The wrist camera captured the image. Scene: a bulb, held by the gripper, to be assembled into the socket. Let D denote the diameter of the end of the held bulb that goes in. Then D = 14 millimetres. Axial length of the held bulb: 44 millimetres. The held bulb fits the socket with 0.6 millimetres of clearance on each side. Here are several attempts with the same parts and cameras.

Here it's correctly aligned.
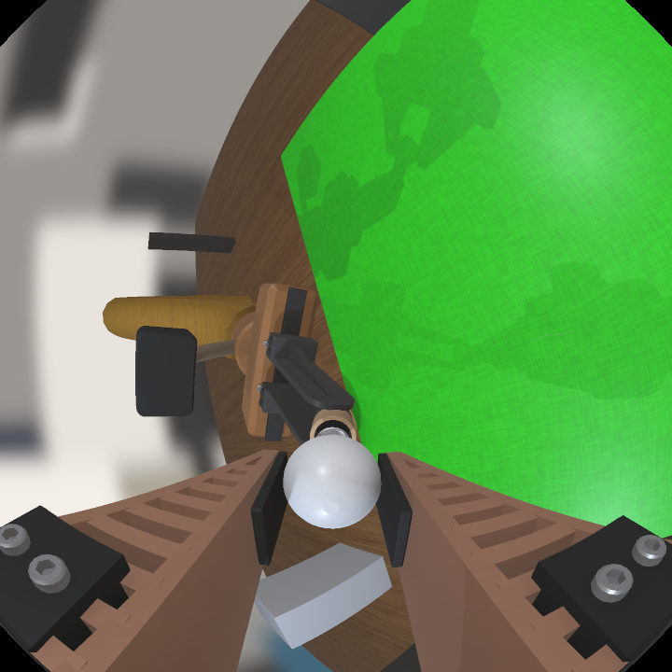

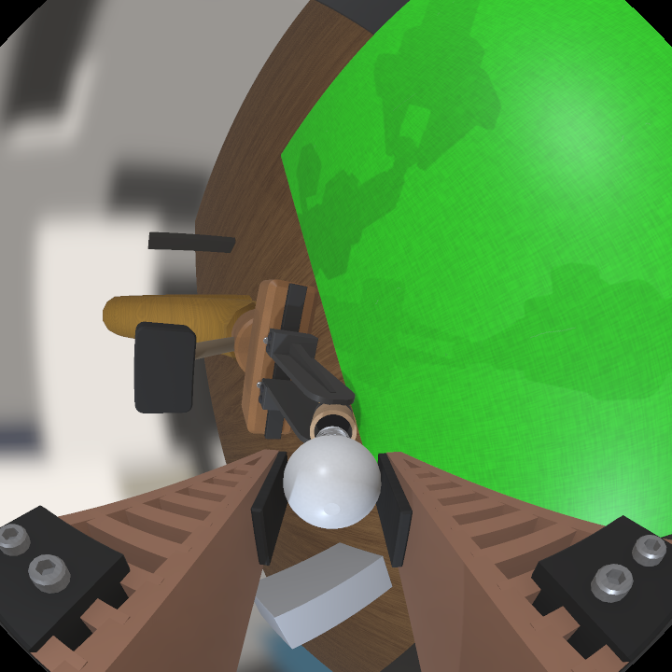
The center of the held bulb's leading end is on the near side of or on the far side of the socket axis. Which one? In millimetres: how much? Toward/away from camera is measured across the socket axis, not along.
2.3 mm to the far side

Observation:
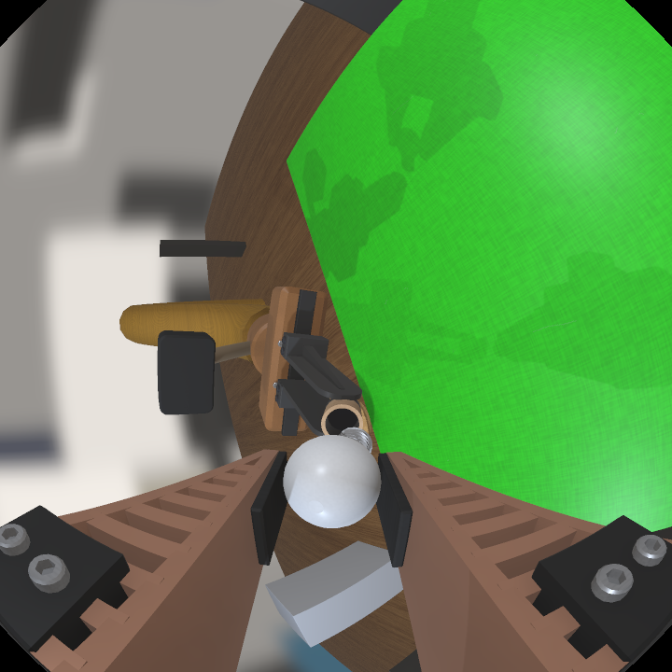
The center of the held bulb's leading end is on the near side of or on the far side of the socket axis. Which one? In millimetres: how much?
1.4 mm to the far side

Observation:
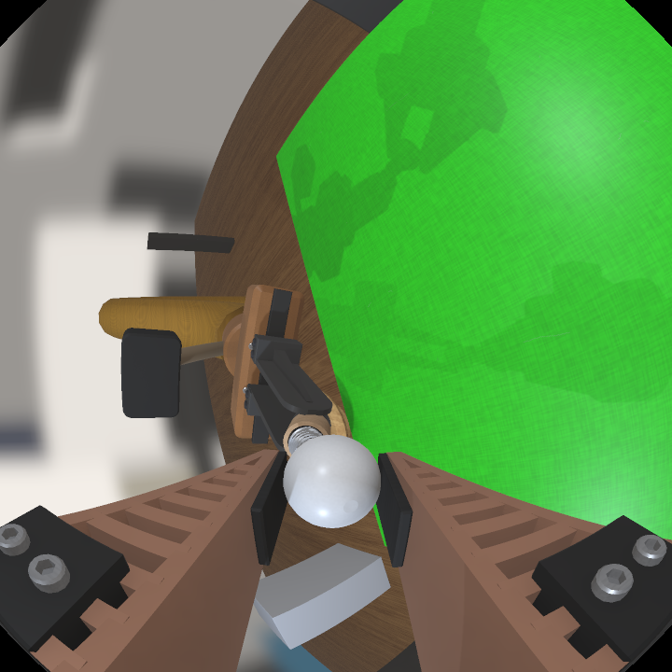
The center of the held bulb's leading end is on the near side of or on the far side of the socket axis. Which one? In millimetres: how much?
1.9 mm to the near side
